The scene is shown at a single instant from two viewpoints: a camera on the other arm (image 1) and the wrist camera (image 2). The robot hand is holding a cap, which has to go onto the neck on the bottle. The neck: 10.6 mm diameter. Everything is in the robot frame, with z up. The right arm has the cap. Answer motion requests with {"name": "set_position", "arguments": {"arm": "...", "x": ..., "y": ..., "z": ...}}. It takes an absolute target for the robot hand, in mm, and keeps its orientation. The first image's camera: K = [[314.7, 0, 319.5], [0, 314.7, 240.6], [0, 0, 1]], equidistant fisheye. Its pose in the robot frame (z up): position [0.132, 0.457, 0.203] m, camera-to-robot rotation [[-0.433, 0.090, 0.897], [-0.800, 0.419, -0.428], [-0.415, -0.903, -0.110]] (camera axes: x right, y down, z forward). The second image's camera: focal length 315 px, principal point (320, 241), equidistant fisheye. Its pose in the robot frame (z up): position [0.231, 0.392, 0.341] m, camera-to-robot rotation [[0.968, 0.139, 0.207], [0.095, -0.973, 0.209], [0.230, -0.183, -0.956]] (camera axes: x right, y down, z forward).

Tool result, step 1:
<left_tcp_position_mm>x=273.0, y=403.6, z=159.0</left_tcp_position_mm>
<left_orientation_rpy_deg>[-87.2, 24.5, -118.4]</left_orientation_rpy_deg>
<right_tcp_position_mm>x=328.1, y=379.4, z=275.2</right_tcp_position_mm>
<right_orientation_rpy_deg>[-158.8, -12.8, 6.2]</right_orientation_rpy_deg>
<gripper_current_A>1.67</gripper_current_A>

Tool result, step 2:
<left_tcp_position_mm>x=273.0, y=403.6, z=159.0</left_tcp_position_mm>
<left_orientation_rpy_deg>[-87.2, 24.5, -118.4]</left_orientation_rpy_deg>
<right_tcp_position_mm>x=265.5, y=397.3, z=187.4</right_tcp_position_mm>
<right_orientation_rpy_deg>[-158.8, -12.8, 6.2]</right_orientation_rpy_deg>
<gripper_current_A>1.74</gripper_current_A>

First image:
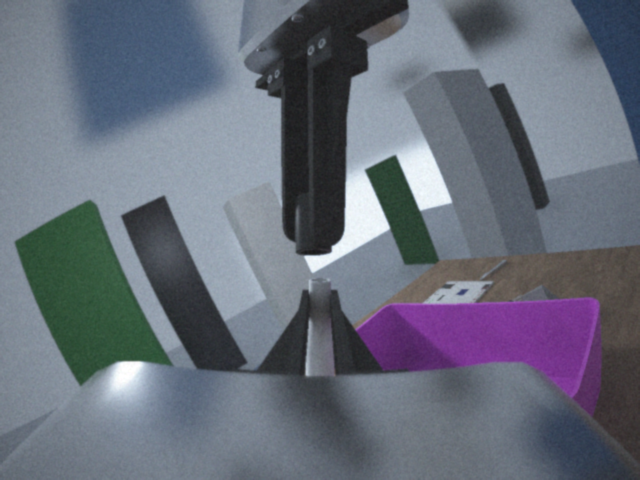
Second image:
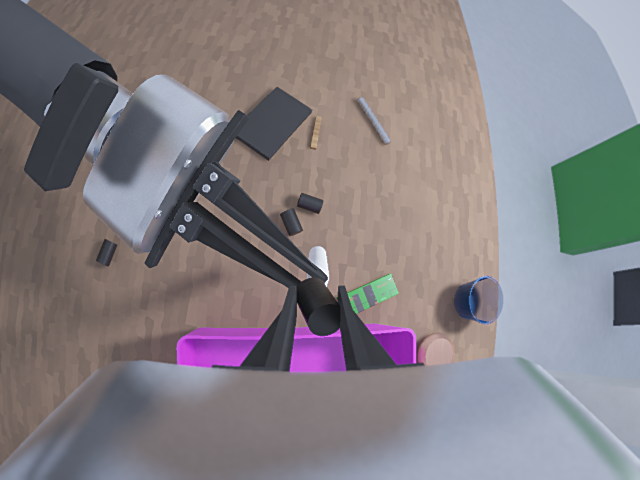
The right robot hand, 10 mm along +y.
{"name": "set_position", "arguments": {"arm": "right", "x": 265.5, "y": 407.3, "z": 187.4}}
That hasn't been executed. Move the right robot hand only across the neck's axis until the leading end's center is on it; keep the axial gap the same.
{"name": "set_position", "arguments": {"arm": "right", "x": 270.4, "y": 391.9, "z": 186.0}}
